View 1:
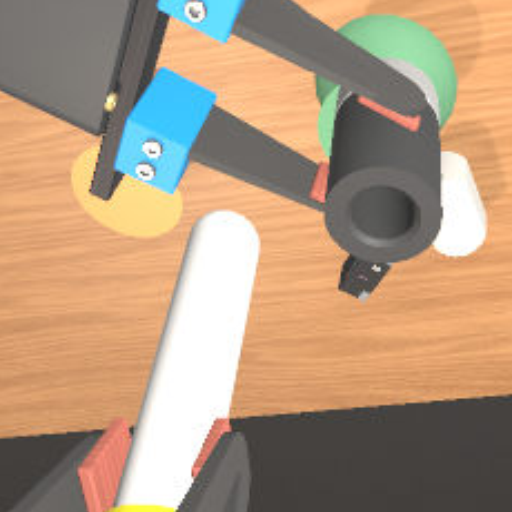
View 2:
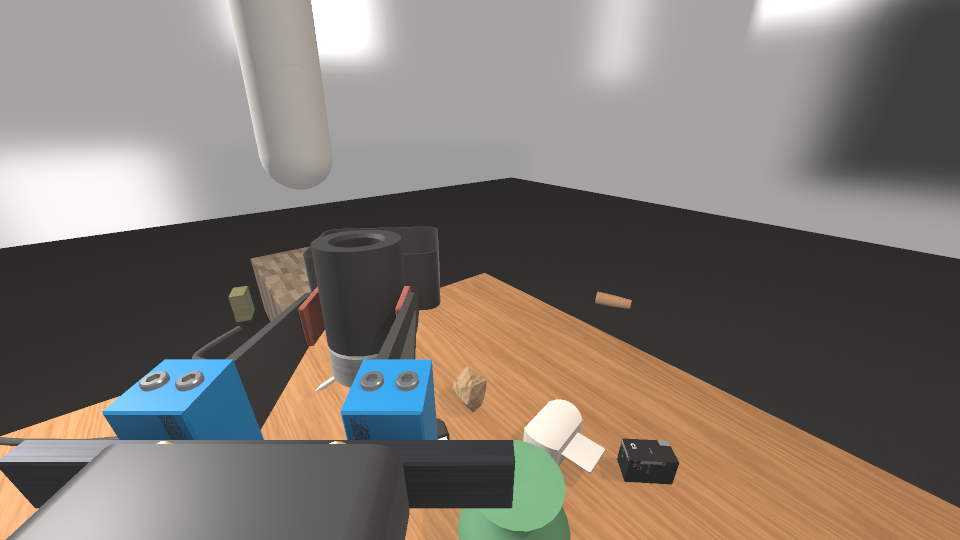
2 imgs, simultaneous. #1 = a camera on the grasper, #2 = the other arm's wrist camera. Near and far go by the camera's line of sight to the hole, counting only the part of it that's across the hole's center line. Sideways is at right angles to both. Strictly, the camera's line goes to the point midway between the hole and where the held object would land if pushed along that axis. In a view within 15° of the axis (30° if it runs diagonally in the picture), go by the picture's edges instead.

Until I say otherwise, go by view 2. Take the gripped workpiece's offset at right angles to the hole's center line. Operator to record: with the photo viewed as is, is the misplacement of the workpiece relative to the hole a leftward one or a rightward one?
Leftward
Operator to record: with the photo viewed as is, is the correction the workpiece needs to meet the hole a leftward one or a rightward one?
Rightward
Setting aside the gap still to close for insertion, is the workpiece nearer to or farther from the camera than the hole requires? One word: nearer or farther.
nearer
